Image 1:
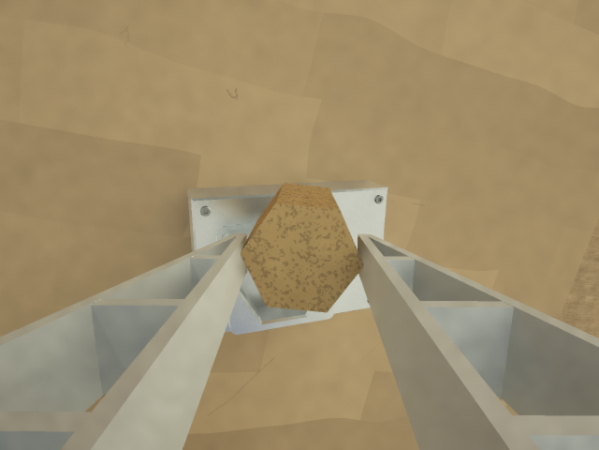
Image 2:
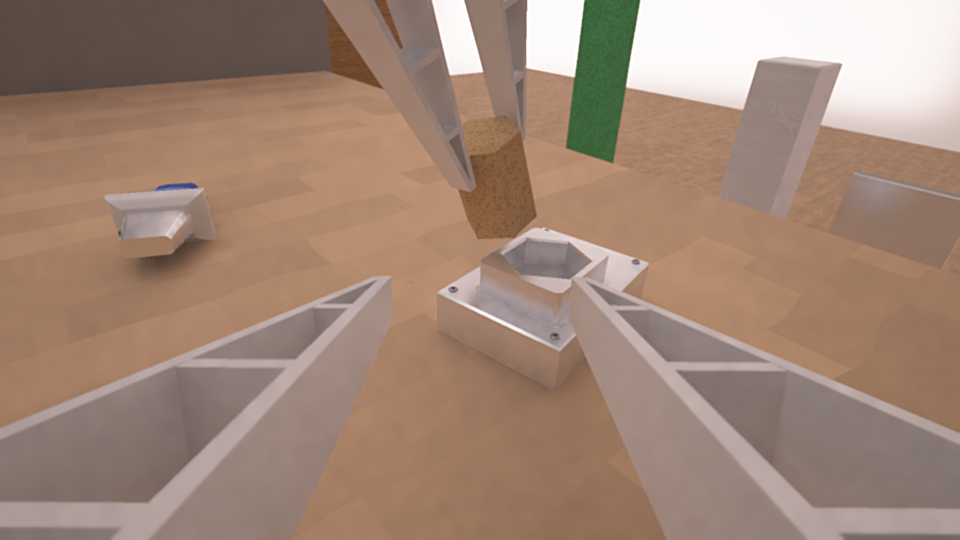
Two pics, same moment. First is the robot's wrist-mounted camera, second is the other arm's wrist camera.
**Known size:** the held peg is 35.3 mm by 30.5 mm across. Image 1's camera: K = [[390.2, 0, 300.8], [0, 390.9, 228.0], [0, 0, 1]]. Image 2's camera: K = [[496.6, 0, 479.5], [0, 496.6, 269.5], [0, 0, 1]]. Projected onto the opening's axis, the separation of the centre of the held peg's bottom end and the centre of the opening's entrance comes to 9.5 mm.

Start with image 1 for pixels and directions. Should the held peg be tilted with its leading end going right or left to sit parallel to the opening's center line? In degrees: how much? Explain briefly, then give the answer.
Leading end at [302, 223]
30 mm back along its center line: [302, 244]
If it were straight, that would be at [333, 249]
The difference has a component of 29.2 px left
At about 2.9 px/mm, that's 29.2 / 2.9 = 10.1 mm
Its rear end leans asin(10.1 / 30) = 20° that way, so its leading end points right
Final answer: Left, 20 degrees
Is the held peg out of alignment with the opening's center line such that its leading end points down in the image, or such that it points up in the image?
Down
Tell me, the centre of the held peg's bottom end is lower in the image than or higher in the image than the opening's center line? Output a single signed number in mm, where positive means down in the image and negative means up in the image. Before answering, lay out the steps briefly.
Leading end at [302, 223], opening at [284, 283]
Gap along the axis ≈ 9.5 mm
Pushed straight in, it lands at [294, 217]
Its miss has a component of 64.1 px up in the image
Scale that way ≈ 2.2 px/mm
Offset = 64.1 / 2.2 = 29.1 mm
Final answer: -29.1
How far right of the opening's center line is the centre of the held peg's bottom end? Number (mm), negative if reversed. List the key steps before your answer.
Leading end at [302, 223], opening at [284, 283]
Gap along the axis ≈ 9.5 mm
Pushed straight in, it lands at [294, 217]
Its miss has a component of 10.6 px right
Scale that way ≈ 2.25 px/mm
Offset = 10.6 / 2.25 = 4.7 mm
Final answer: 4.7
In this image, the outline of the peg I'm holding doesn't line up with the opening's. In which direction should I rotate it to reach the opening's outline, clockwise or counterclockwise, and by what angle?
Counterclockwise, 6°.
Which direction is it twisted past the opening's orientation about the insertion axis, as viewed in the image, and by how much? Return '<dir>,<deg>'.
clockwise,6
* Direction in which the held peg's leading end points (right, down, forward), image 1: [0.00, -0.23, 0.97]
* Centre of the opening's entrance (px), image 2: [546, 256]
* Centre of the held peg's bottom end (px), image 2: [501, 217]
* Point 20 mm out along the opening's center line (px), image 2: [550, 217]
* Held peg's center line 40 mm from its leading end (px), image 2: [483, 146]
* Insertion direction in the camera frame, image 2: [-0.03, 0.86, 0.50]
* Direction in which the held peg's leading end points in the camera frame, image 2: [0.23, 0.71, 0.67]
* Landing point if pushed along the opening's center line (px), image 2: [500, 235]
